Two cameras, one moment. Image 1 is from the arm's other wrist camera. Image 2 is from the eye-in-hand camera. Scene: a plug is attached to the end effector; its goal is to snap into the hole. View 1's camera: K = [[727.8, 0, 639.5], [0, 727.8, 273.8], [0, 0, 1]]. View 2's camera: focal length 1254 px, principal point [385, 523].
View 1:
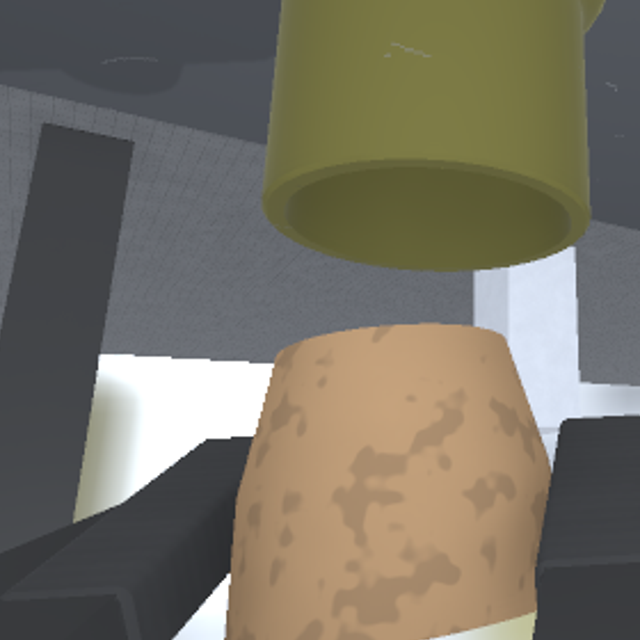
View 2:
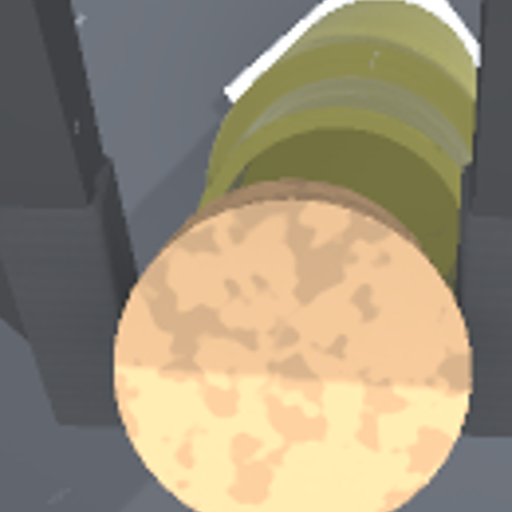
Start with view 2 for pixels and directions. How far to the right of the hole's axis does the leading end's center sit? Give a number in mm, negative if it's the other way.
-3.3
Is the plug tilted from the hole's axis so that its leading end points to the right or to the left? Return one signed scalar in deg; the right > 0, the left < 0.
-5
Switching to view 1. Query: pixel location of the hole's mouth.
[435, 226]
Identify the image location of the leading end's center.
[396, 352]
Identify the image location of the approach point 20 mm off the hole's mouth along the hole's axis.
[429, 422]
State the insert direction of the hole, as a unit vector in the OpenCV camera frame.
[-0.06, -0.96, 0.29]
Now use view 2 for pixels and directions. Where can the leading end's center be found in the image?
[296, 295]
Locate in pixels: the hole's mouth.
[340, 263]
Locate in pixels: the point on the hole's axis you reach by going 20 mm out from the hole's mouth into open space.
[325, 317]
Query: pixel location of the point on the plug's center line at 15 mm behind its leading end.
[295, 343]
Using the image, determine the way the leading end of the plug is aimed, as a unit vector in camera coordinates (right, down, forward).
[-0.06, -0.44, 0.89]
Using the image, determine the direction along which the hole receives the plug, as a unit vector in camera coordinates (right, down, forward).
[0.03, -0.44, 0.90]
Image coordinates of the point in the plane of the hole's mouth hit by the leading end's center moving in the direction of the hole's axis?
[308, 262]
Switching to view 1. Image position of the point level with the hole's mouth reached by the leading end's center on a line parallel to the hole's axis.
[402, 227]
